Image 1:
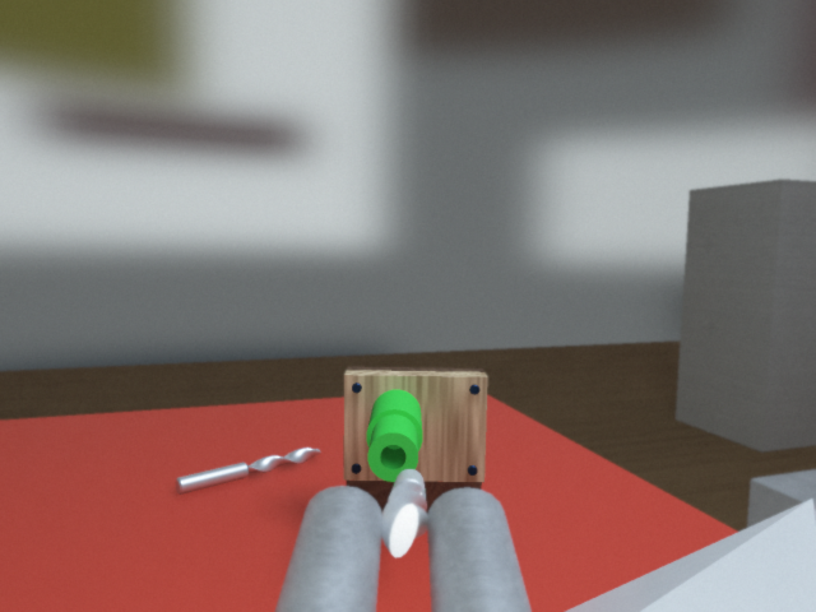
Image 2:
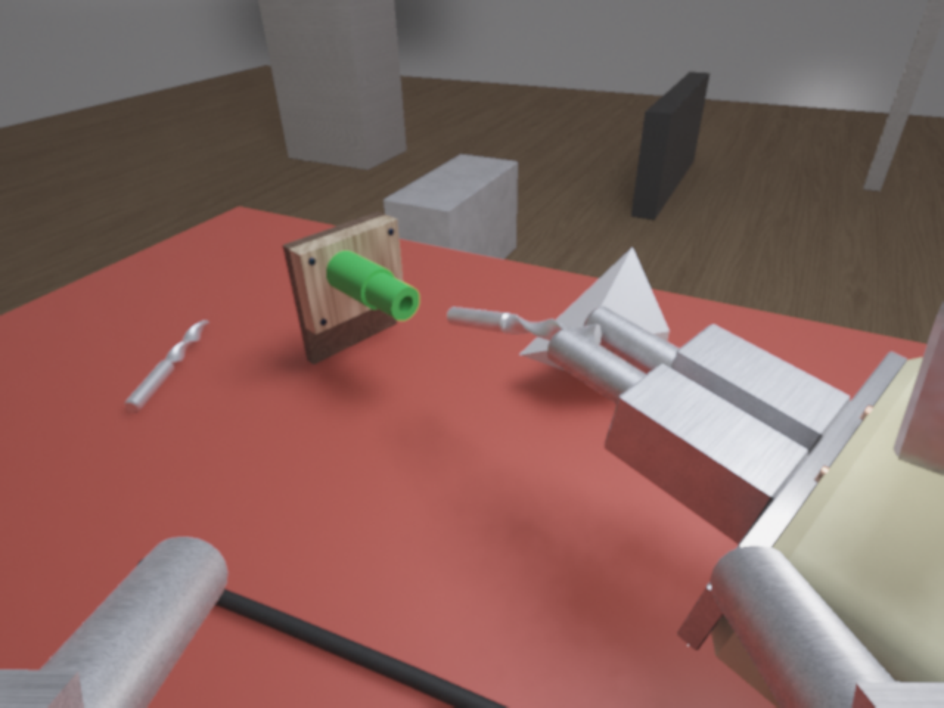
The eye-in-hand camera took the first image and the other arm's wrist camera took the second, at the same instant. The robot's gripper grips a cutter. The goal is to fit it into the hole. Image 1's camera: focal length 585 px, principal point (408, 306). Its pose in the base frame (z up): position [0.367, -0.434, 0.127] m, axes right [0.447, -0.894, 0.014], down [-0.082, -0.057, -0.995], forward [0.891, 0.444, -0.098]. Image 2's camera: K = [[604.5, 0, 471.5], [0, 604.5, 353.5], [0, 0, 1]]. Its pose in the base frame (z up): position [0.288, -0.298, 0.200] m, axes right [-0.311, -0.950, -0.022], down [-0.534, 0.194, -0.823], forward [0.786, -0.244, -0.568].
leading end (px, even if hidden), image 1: (409, 483)
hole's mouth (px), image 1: (393, 457)
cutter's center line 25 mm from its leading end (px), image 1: (408, 492)
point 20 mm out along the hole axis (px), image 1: (391, 480)
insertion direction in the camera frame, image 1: [0.00, -0.10, 1.00]
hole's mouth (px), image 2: (406, 304)
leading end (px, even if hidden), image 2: (452, 316)
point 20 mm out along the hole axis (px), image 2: (433, 318)
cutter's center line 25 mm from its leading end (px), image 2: (489, 321)
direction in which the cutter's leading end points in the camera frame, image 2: [-0.65, -0.13, 0.75]
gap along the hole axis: 26.9 mm
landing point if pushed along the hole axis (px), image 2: (414, 296)
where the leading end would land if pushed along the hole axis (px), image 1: (409, 451)

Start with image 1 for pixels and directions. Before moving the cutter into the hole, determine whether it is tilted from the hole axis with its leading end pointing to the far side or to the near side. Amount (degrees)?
17.5 deg to the far side

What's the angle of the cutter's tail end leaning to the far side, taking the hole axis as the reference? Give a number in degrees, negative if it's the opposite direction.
-17.5

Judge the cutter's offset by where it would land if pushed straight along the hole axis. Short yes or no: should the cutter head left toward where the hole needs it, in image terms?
Yes

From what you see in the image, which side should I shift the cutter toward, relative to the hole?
The left

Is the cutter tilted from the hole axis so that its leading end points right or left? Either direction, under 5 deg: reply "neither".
neither

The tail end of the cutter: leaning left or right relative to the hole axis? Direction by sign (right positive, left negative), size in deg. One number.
-1.4

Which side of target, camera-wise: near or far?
Near.

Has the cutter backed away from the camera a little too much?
No

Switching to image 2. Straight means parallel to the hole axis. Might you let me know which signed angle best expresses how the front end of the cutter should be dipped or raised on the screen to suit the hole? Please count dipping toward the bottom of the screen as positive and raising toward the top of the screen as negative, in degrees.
-12.0°

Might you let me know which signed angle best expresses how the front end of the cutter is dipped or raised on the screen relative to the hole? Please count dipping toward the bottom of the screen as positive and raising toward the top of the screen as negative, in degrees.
+12.0°
